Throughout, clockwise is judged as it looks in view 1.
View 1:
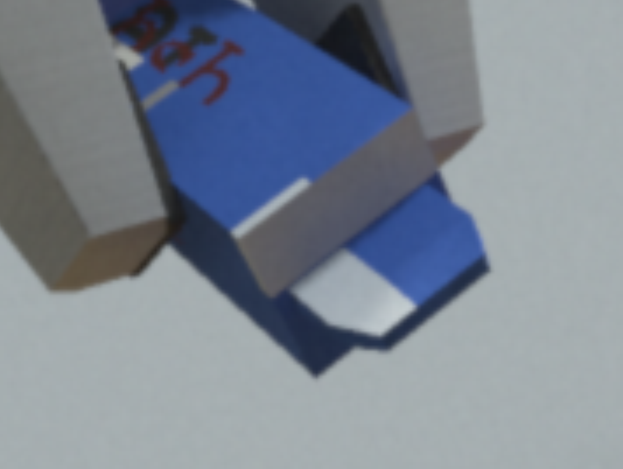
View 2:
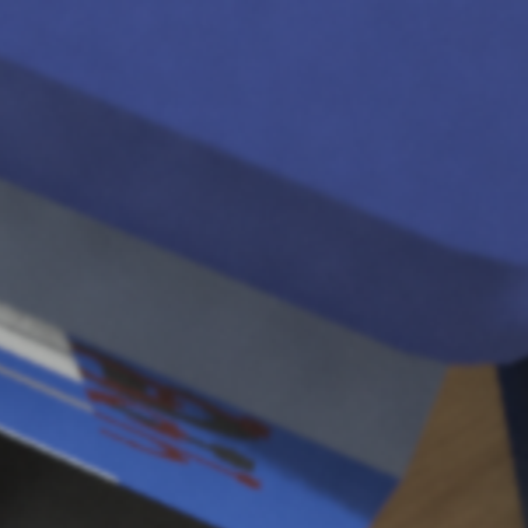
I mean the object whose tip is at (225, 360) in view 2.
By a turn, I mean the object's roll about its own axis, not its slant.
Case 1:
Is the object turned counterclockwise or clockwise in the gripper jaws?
counterclockwise
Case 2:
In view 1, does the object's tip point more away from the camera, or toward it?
toward
